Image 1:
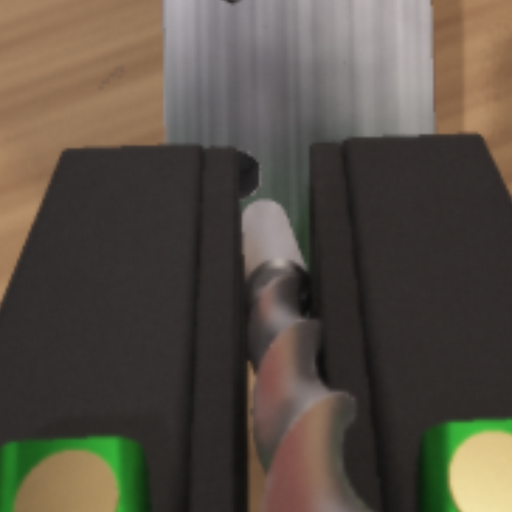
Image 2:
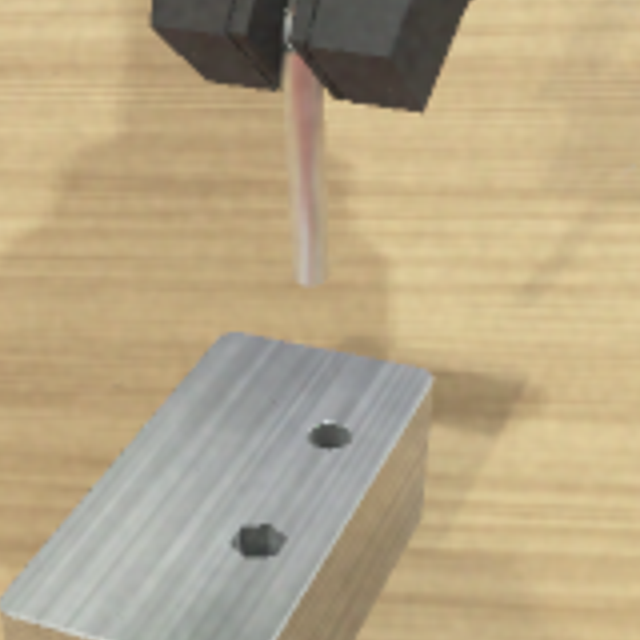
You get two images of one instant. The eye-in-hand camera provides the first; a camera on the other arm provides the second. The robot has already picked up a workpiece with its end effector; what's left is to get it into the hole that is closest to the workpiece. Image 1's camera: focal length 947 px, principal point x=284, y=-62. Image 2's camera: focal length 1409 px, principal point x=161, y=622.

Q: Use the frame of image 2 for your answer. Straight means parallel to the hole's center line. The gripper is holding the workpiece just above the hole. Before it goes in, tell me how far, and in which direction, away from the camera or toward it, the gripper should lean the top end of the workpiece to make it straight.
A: 5 degrees, away from the camera
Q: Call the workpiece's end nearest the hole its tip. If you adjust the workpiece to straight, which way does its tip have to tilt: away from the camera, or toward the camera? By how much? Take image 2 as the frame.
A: Toward the camera, 5 degrees
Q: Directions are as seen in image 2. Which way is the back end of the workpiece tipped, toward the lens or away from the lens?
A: Toward the lens
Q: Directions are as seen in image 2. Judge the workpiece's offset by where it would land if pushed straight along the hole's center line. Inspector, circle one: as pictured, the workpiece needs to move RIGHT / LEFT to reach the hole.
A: Right
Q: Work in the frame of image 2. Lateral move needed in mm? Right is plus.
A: 3.0 mm
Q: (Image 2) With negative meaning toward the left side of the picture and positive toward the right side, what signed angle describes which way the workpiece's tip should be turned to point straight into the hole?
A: -3°
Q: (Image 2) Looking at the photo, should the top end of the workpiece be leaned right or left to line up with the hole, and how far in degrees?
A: Right, 3°
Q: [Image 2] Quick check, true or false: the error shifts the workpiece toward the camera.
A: False
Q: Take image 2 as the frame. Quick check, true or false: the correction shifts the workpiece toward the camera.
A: True
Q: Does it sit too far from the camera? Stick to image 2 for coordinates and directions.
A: Yes.
